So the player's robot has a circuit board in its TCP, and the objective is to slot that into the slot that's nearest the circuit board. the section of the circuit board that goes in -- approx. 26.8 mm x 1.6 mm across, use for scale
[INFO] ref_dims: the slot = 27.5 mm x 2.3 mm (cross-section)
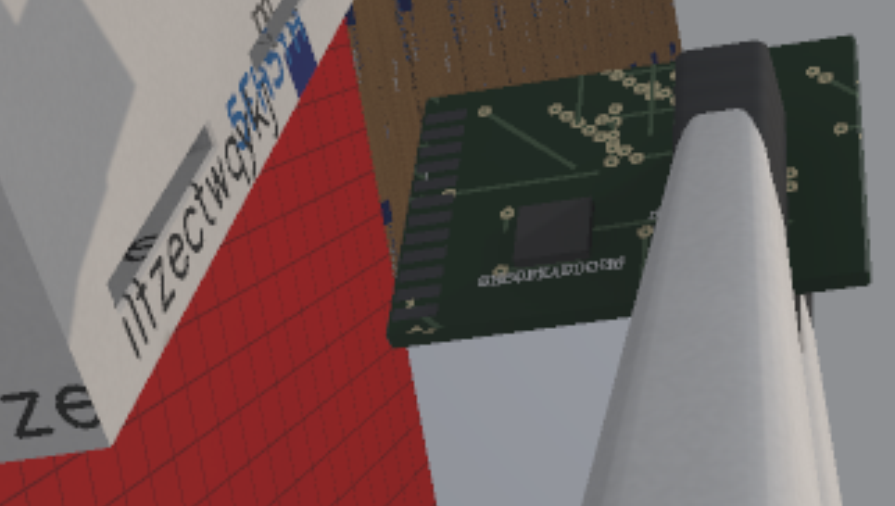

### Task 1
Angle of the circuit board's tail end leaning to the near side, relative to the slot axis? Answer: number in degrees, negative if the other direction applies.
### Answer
-1
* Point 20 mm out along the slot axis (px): [387, 175]
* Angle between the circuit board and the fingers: 90°
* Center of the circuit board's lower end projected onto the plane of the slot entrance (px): [140, 258]

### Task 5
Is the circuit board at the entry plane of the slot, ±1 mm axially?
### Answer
No
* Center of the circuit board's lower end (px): [408, 216]
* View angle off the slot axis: 66°
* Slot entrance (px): [166, 210]
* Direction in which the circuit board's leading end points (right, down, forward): [-0.98, 0.15, 0.13]
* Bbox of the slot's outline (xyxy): [109, 123, 216, 309]

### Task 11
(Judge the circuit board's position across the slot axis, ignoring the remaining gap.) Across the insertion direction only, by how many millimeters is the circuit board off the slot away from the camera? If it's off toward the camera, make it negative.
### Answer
-6 mm

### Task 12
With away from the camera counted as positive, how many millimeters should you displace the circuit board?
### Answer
6 mm
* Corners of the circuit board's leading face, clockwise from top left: [425, 98], [430, 111], [390, 349], [384, 335]
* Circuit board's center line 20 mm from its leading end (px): [647, 182]

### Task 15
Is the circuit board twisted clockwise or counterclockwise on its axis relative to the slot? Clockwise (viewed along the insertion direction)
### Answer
Counterclockwise

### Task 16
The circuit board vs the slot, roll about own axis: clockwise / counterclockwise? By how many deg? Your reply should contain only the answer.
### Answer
16° counterclockwise
